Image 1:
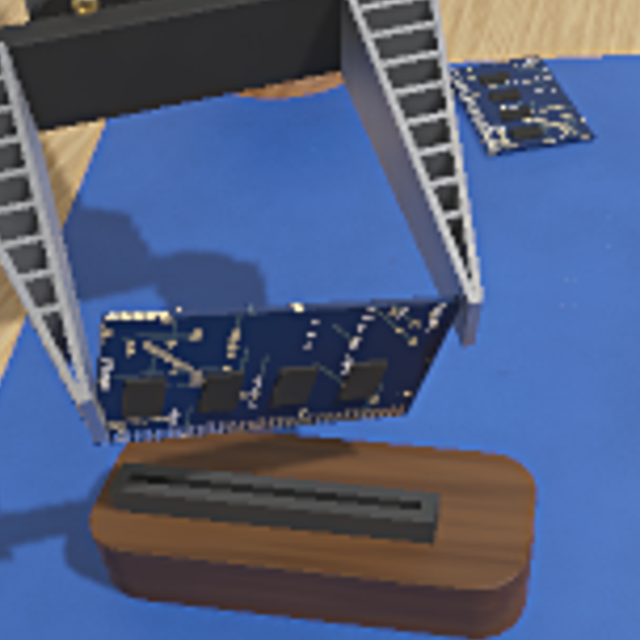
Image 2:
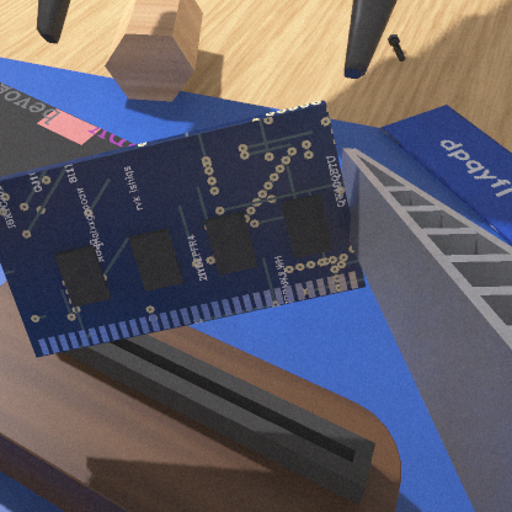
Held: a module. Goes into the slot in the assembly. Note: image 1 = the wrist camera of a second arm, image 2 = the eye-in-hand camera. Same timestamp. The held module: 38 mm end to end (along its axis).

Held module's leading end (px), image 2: (198, 320)
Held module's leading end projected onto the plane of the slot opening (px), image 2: (196, 379)
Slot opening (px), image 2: (197, 379)
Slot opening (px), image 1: (271, 491)
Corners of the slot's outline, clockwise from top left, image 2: (71, 312), (353, 449), (350, 461), (65, 320)
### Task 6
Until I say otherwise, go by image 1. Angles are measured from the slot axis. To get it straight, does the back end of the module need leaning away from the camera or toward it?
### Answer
Away from the camera
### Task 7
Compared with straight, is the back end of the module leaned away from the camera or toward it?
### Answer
Toward the camera
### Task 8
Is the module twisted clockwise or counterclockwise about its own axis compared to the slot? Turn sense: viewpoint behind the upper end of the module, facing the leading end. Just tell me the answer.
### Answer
Counterclockwise
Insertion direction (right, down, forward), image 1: [0.05, 0.69, 0.72]
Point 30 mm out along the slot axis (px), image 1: (249, 387)
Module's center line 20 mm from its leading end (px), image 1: (276, 367)
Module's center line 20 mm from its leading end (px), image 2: (171, 230)
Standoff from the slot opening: 19 mm
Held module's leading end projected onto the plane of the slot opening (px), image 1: (272, 491)
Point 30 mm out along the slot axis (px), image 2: (199, 284)
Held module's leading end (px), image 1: (258, 426)
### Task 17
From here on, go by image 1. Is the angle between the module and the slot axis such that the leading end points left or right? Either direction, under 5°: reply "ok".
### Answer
Left
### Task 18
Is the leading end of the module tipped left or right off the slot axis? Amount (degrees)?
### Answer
16° left
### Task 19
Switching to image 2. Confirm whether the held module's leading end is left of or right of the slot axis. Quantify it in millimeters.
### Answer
0 mm
